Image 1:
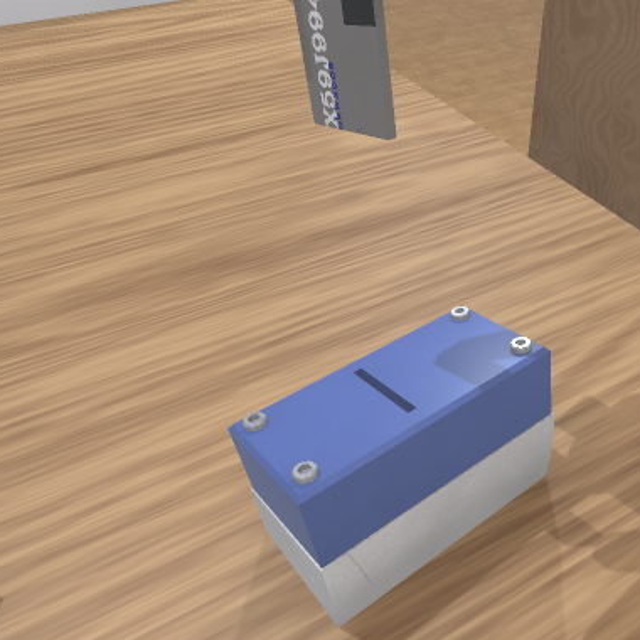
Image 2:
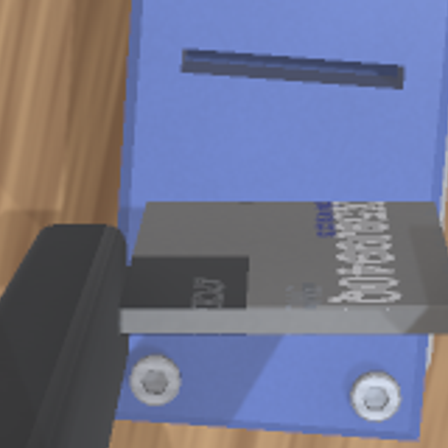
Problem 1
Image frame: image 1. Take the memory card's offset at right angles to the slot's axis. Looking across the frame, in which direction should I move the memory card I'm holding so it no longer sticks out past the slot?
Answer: To the left.

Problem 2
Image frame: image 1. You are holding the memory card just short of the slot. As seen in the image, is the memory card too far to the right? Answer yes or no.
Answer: Yes

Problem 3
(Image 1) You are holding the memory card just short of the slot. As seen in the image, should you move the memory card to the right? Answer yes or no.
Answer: No

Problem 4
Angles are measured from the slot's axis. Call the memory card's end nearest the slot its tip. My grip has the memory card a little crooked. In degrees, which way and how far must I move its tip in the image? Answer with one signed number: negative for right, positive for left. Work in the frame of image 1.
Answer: -3°

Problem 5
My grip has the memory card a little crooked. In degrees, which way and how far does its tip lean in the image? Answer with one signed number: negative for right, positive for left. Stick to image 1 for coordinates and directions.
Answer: 3°

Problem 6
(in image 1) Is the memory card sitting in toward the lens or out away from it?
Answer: out

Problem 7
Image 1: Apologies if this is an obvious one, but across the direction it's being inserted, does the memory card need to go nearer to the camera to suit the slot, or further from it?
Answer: nearer

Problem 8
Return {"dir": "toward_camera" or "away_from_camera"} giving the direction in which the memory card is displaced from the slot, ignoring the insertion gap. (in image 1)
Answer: {"dir": "away_from_camera"}

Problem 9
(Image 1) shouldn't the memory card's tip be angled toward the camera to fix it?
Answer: no
